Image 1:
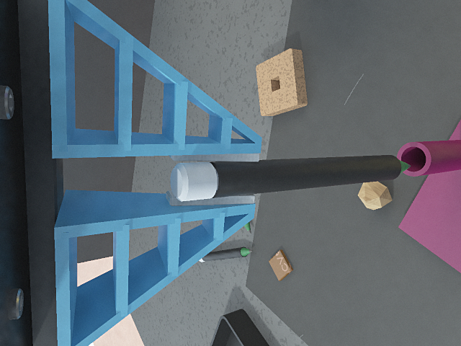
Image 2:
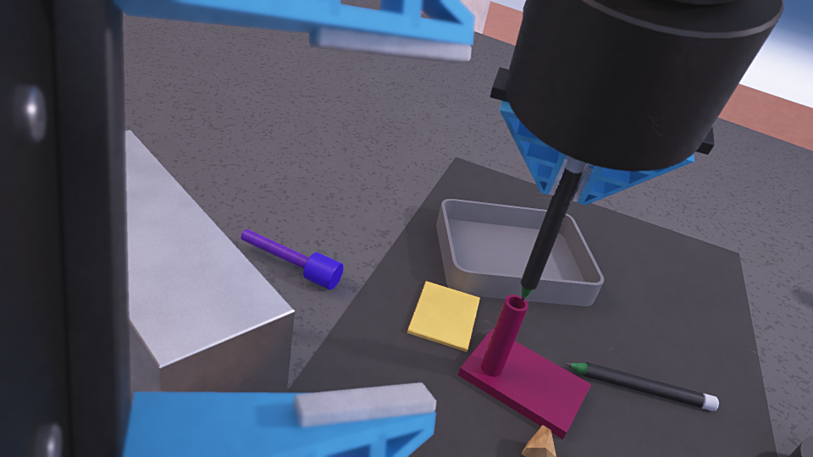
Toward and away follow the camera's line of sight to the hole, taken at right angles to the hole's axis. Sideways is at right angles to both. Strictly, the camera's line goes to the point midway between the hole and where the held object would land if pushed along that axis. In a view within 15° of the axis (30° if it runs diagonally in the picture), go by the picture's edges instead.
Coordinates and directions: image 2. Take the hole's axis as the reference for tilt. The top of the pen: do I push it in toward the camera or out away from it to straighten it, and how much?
Out away from the camera, 2.8 degrees
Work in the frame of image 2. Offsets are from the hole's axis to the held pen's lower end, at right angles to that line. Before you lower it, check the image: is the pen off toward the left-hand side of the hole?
No
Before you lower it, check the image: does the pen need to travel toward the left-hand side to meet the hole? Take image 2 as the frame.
Yes
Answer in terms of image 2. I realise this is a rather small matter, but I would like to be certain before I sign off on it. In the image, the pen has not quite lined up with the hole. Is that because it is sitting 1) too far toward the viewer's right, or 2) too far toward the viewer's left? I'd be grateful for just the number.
1
